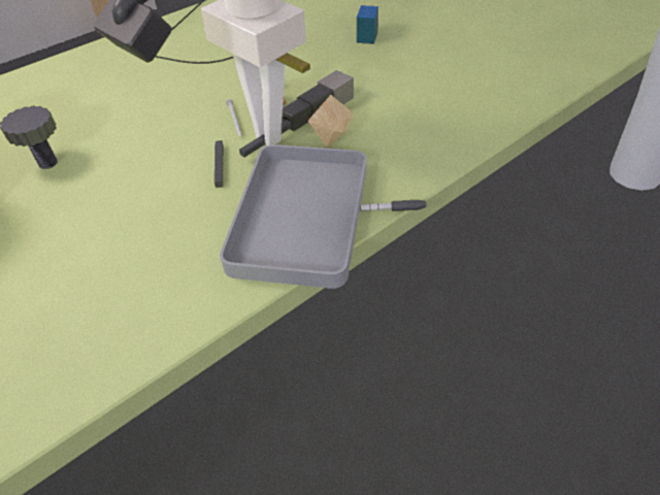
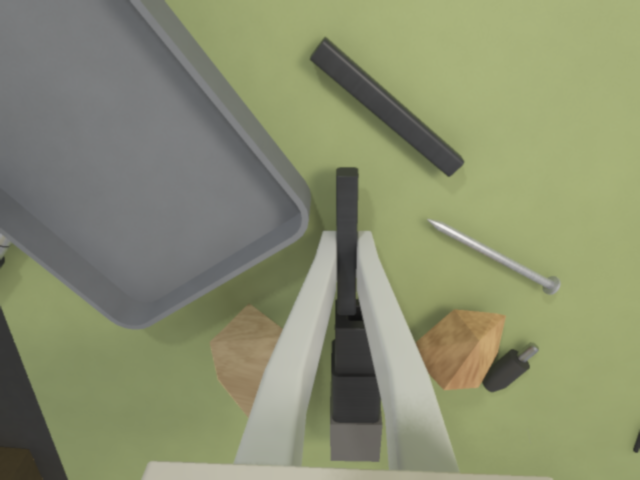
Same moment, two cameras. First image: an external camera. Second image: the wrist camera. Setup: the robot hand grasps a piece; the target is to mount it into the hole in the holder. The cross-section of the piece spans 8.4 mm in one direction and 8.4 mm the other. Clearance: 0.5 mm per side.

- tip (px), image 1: (288, 123)
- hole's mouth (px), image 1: (286, 120)
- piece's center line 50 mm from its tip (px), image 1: (254, 145)
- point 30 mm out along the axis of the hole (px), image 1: (266, 133)
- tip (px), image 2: (346, 308)
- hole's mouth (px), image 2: (357, 313)
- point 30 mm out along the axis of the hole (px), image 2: (359, 259)
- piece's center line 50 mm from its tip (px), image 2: (347, 212)
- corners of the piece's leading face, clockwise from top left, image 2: (337, 302), (355, 302), (355, 315), (336, 315)
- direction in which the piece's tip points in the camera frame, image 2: [0.03, 0.83, 0.55]
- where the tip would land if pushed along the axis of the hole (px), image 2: (346, 312)
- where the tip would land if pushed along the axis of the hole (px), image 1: (290, 123)
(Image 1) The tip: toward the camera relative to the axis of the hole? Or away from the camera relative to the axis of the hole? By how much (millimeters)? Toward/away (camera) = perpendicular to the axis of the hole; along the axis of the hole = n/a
toward, 3.3 mm
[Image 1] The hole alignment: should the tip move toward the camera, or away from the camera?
away
